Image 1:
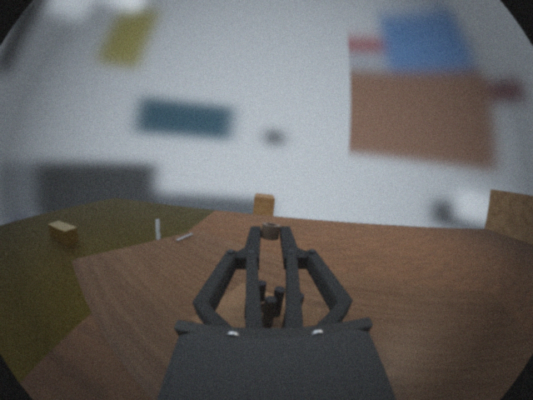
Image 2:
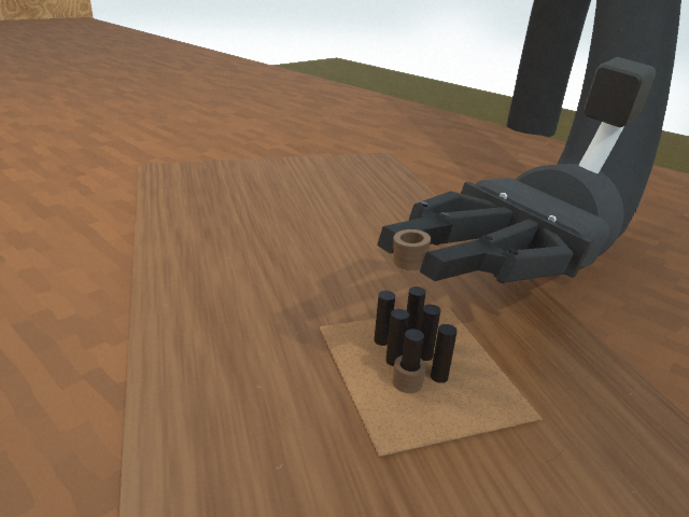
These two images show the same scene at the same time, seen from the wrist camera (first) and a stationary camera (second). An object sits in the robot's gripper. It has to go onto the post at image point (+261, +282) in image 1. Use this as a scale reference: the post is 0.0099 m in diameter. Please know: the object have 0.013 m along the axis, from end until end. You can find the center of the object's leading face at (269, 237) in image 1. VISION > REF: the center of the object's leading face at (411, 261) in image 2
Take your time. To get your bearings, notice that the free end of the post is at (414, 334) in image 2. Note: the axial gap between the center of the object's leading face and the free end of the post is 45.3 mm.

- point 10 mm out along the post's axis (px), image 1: (262, 274)
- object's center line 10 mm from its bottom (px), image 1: (271, 227)
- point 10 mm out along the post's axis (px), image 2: (416, 319)
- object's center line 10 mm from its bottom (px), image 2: (411, 243)
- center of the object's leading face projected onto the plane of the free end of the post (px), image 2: (401, 337)
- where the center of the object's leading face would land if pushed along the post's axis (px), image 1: (264, 279)
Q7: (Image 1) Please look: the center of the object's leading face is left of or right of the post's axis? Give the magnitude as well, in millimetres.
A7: 2.6 mm right
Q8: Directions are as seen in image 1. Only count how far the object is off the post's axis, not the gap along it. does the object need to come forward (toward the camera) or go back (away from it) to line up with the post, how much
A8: forward, 7.4 mm
